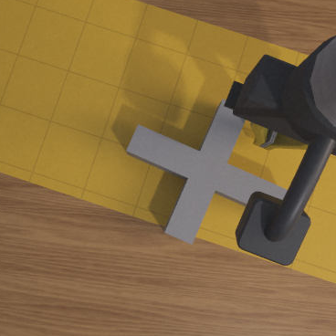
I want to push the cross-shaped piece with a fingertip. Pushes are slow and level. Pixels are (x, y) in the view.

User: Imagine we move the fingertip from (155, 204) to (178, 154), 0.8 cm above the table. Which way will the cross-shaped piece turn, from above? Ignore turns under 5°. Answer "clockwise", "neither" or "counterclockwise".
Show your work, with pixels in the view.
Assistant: In the view, it goes mostly up.
The center of mass is at (205, 172).
The push's line passes left of the center of mass.
Pushing up, left of the center of mass, turns it clockwise.
Answer: clockwise
